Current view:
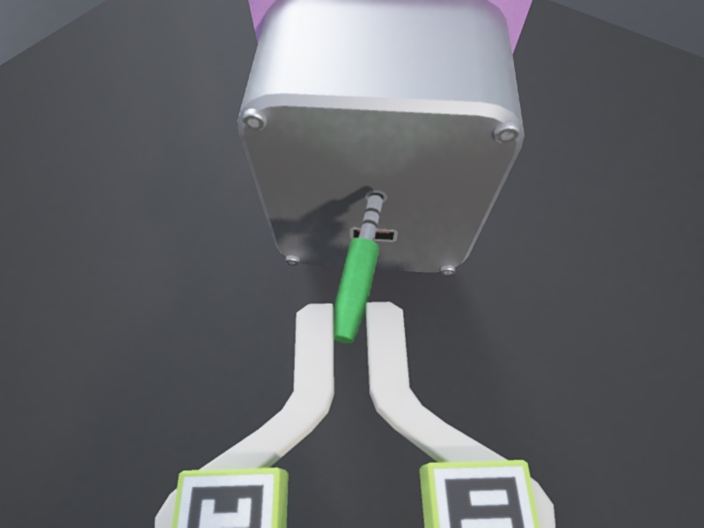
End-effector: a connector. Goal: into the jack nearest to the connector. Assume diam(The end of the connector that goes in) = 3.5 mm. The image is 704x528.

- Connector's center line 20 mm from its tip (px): [359, 268]
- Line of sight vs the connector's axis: 54 degrees
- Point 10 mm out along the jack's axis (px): [374, 229]
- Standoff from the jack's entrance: 4.8 mm

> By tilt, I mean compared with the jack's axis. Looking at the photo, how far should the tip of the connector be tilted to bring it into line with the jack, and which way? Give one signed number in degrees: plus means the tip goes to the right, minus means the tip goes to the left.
-8°

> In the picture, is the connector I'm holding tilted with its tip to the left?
No

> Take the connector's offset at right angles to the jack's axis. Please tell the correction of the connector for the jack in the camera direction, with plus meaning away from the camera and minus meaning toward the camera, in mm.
+6.0 mm
